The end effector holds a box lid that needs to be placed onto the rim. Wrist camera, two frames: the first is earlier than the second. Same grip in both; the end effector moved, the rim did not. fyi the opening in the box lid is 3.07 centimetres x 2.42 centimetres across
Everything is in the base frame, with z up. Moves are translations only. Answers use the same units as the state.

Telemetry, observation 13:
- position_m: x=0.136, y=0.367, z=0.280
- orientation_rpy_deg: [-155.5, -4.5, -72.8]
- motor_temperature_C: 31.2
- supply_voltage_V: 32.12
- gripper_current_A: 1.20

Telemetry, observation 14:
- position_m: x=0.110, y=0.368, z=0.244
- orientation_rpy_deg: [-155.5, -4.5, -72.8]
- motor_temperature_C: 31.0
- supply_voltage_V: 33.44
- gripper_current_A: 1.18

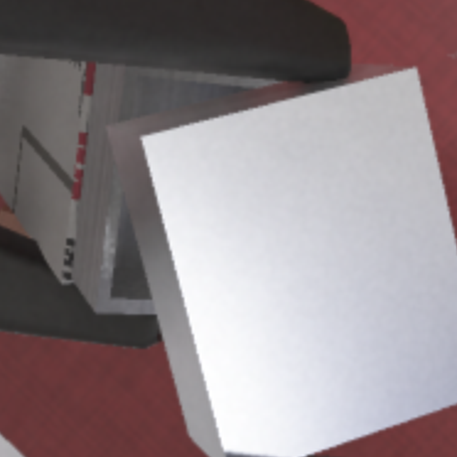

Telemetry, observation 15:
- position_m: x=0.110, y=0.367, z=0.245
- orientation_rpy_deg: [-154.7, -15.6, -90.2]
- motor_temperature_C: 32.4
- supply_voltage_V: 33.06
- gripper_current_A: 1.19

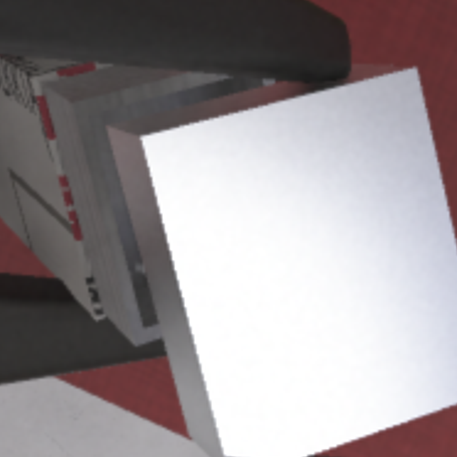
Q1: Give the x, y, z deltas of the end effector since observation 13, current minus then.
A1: x=-0.026, y=0.000, z=-0.035
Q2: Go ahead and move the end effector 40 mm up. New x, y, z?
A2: x=0.110, y=0.367, z=0.285
